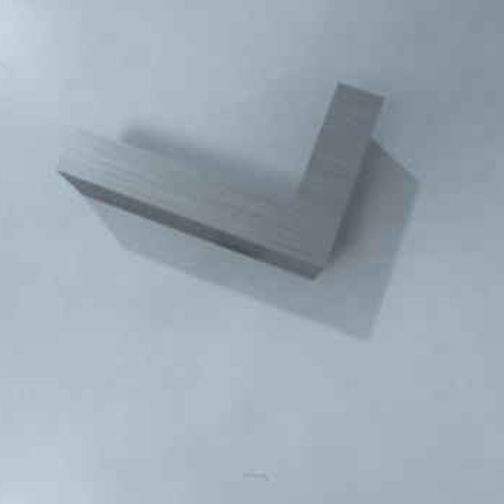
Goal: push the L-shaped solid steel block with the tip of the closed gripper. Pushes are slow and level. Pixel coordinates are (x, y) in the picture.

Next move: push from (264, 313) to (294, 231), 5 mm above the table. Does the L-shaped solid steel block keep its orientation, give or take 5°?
No
